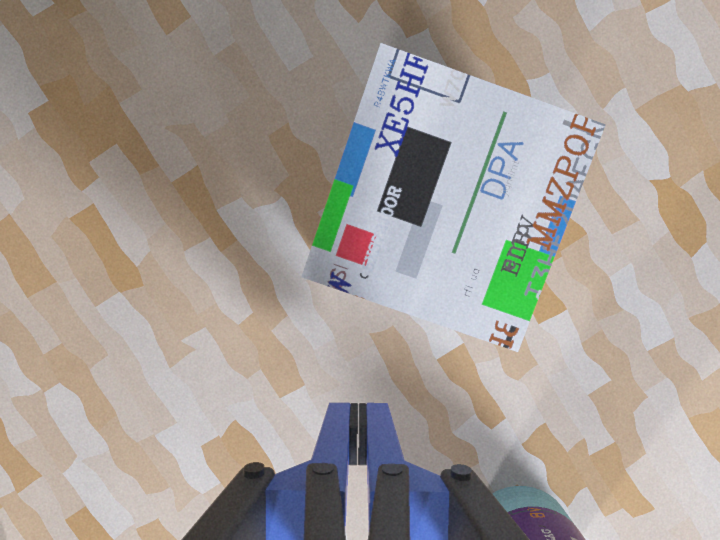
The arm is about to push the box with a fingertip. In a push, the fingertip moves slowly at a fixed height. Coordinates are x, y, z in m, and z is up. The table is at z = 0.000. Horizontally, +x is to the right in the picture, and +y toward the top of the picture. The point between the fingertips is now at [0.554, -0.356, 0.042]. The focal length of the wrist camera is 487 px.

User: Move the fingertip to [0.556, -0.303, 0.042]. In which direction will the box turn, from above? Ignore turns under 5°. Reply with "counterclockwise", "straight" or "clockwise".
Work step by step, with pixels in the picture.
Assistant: The push goes from [358, 420] to [365, 253].
In the picture, it goes mostly up.
The center of mass is at [432, 206]. Projected to the push's height, it's at [437, 205].
The push's line passes left of the center of mass.
Pushing up, left of the center of mass, turns it clockwise.
Answer: clockwise

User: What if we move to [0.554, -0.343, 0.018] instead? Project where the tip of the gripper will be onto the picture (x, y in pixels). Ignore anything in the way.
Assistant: [358, 360]

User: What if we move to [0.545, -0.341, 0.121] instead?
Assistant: [300, 530]
